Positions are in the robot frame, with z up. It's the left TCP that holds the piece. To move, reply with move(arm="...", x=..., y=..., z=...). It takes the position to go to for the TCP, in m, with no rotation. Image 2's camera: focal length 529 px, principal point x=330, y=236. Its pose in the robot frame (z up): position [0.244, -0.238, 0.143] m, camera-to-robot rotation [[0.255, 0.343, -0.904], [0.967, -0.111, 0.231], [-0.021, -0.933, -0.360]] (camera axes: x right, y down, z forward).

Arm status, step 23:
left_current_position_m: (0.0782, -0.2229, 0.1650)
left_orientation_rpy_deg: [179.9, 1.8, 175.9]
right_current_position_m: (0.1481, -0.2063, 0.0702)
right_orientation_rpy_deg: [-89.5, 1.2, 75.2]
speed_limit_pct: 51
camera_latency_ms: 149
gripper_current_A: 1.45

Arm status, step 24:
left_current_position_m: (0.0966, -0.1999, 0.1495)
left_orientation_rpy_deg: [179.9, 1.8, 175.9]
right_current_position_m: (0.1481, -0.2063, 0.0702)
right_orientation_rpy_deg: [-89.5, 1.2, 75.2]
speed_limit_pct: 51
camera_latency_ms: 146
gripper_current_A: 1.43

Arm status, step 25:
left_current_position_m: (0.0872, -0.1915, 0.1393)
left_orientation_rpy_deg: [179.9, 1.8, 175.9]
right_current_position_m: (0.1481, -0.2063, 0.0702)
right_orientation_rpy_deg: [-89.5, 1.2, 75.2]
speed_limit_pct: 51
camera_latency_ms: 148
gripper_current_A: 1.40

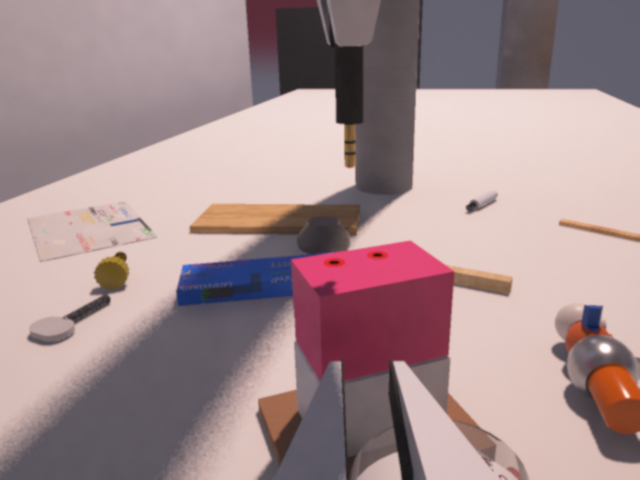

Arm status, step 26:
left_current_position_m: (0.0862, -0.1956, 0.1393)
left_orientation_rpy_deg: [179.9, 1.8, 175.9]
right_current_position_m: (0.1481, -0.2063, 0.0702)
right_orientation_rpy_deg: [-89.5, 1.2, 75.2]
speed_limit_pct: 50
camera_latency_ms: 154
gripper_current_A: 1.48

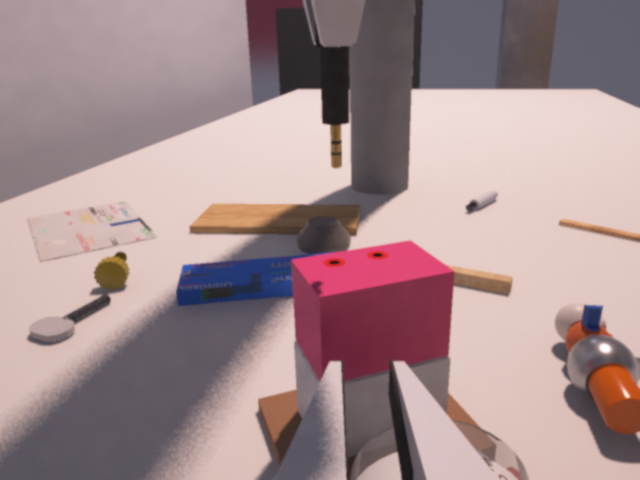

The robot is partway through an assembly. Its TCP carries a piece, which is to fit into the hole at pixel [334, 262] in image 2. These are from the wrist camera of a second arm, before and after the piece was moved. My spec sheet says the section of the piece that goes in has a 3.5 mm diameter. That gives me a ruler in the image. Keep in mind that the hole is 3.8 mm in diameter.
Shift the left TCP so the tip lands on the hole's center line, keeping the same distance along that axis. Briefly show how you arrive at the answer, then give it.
Now at (0.0862, -0.1956, 0.1393)
Move by (-0.0018, -0.0008, 0.0000)
x: 0.0862 - 0.0018 = 0.0844
y: -0.1956 - 0.0008 = -0.1964
z: 0.1393 + 0.0000 = 0.1393
Answer: move(arm="left", x=0.0844, y=-0.1964, z=0.1393)

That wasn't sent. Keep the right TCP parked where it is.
move(arm="right", x=0.1481, y=-0.2063, z=0.0702)
